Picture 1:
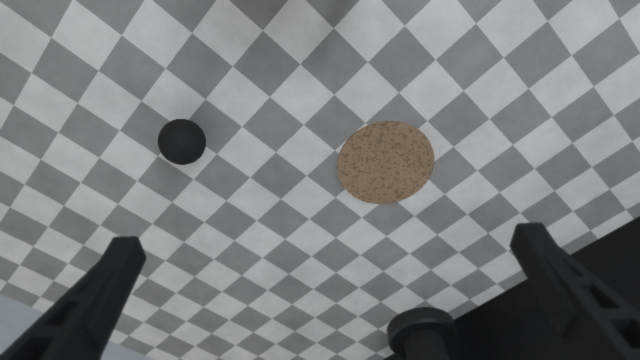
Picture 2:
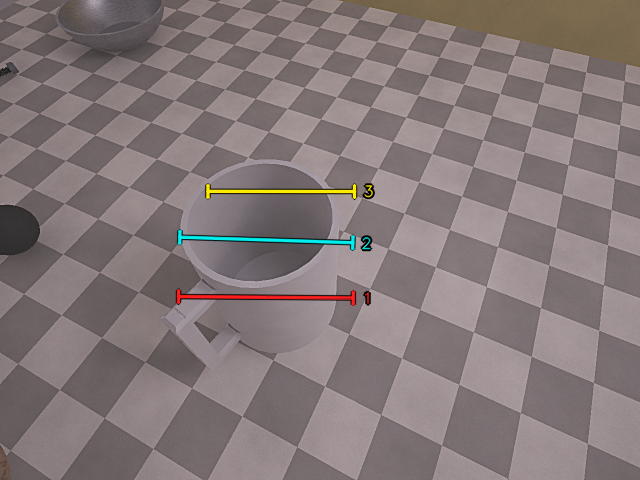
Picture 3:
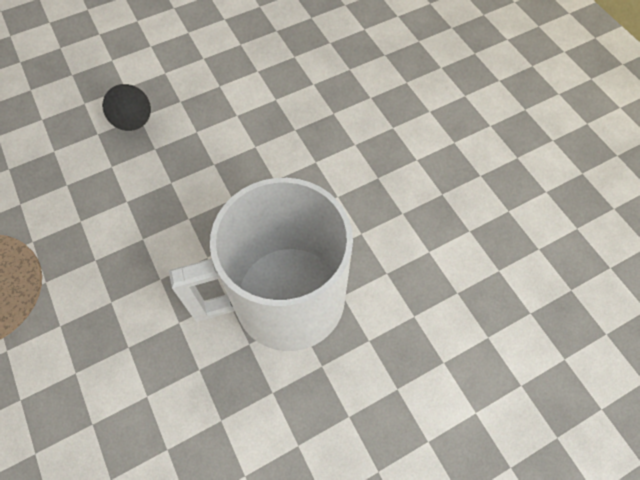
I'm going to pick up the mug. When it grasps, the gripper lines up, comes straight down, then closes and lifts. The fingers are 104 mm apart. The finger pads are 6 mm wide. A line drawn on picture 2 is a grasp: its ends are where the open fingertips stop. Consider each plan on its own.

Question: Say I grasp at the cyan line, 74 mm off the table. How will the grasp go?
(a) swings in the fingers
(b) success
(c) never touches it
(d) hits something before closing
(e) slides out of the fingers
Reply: b

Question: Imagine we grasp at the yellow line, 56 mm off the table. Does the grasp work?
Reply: No.

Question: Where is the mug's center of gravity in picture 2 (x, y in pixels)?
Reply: (267, 276)
